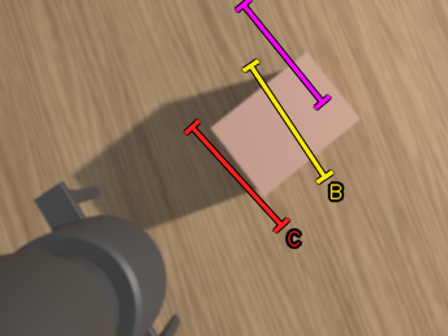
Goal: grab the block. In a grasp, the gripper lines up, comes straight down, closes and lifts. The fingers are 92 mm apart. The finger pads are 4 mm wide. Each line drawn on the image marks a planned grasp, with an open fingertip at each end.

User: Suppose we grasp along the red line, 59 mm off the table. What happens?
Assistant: The fingers miss it, and close on air.
